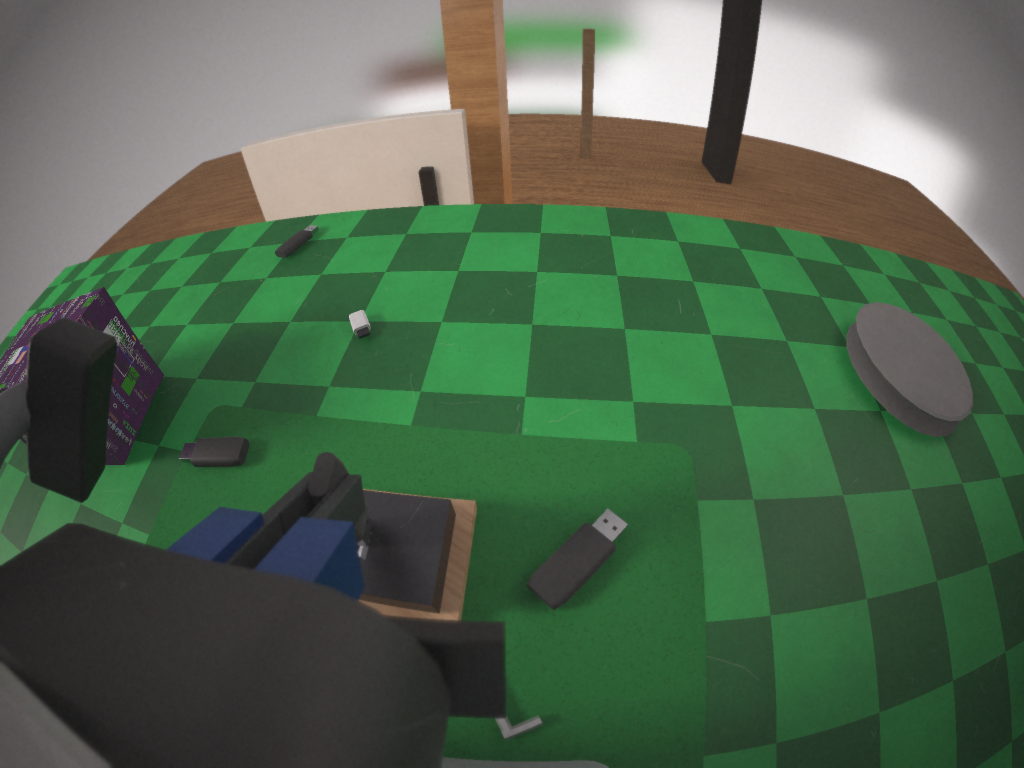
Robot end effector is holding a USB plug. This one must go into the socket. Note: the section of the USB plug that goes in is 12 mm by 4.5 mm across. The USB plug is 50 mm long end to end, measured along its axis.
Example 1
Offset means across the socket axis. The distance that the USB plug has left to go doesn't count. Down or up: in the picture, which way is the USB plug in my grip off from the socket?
up

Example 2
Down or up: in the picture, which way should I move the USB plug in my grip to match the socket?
down

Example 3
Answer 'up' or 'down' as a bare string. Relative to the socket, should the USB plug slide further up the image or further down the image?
down

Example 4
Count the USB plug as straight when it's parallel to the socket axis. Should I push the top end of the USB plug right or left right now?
Left

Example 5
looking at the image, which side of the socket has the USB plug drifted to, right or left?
right

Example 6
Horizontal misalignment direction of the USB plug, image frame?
right

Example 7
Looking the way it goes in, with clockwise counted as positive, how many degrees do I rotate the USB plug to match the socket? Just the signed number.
+5
